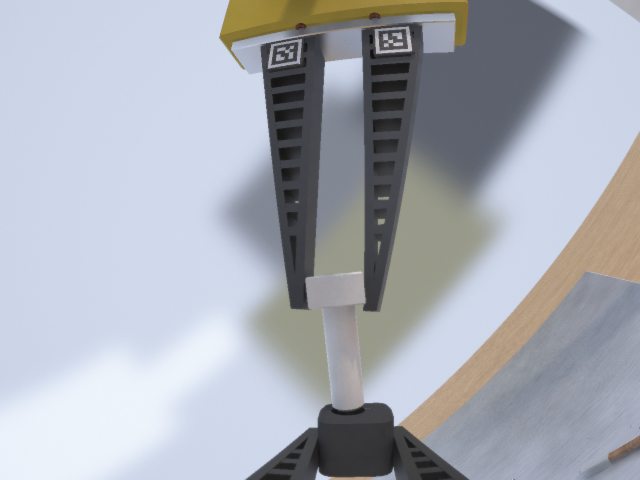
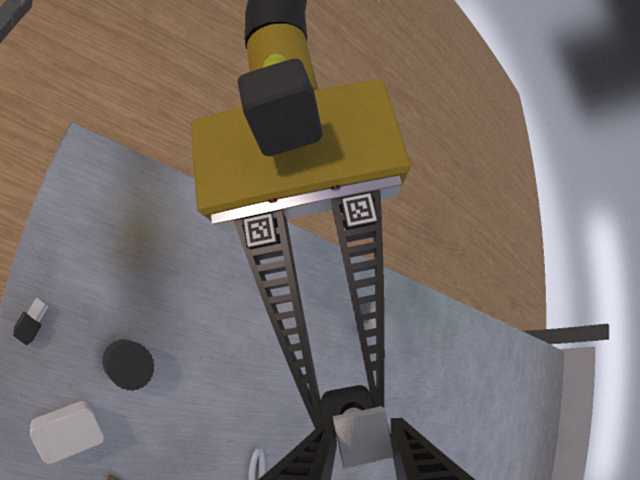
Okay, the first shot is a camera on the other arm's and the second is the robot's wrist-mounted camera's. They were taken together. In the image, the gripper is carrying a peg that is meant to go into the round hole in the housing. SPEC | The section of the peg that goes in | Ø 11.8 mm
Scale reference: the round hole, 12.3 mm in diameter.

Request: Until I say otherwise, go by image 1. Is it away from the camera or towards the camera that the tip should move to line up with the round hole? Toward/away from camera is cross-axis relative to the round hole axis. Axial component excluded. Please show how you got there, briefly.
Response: Image 1: tip at (348,406), round hole at (347,410)
Image 2: tip at (353,419), round hole at (352,413)
Let g be the gap along the axis, d the offset away from image 1's camera, and s the offset to the right in image 1
s ≈ 0.3 mm
In image 1 it looks 1.5 mm out along the axis: 0.95 g + 0.3 d = 1.5
In image 2 it looks 2.8 mm out along the axis: 0.24 g + 0.96 d + 0.13 s = 2.8
Solving: g = 0.7 mm, d = 2.7 mm
Final answer: towards
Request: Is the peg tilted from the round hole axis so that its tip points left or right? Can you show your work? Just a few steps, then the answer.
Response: Tip at (348,406)
30 mm back along its center line: (340,328)
If it were straight, that would be at (347,327)
The difference has a component of 6.9 px left
At about 2.79 px/mm, that's 6.9 / 2.79 = 2.5 mm
Its tail end leans asin(2.5 / 30) = 5° that way, so its tip points right
Final answer: right
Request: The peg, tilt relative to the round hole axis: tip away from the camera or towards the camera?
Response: away
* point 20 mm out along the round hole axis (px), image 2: (353,424)
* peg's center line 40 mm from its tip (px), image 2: (361,434)
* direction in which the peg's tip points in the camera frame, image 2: [0.01, 0.33, 0.94]
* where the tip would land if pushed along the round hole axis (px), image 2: (353,418)
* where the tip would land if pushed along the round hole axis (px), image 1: (348,408)
